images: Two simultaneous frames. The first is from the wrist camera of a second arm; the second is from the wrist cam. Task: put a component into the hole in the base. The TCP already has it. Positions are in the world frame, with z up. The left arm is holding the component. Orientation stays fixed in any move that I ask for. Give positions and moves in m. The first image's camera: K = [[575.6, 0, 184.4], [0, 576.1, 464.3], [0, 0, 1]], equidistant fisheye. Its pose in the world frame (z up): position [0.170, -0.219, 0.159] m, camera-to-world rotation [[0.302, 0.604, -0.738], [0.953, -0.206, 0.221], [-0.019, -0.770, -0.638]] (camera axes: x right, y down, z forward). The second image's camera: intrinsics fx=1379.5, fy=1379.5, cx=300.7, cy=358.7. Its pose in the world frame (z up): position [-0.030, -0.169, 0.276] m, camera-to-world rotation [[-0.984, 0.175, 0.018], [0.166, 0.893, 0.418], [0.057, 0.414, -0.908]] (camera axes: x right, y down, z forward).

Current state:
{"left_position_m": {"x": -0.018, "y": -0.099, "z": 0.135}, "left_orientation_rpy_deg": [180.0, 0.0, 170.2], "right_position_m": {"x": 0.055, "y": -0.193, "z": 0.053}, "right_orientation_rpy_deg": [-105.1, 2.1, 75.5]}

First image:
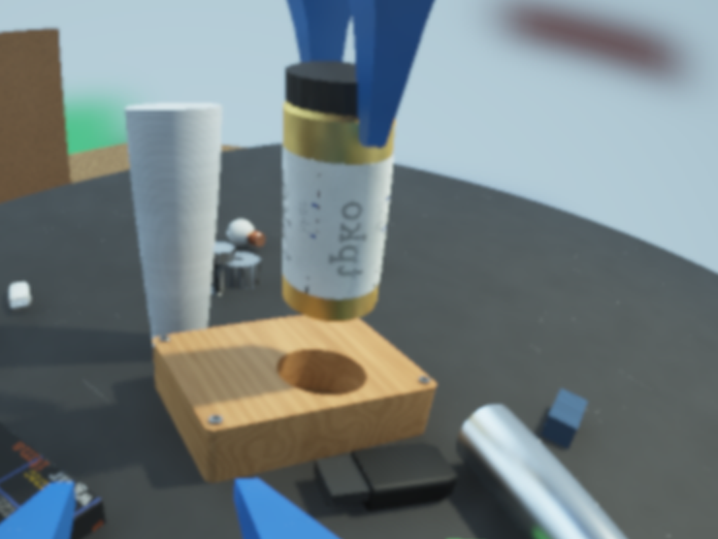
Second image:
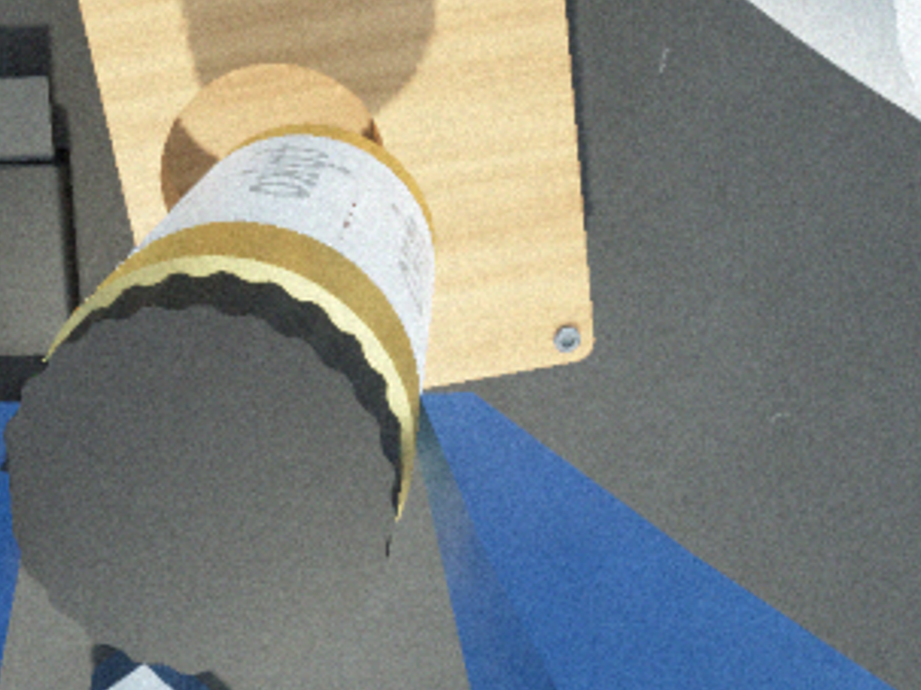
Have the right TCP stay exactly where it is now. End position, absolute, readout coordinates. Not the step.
{"x": 0.055, "y": -0.193, "z": 0.053}
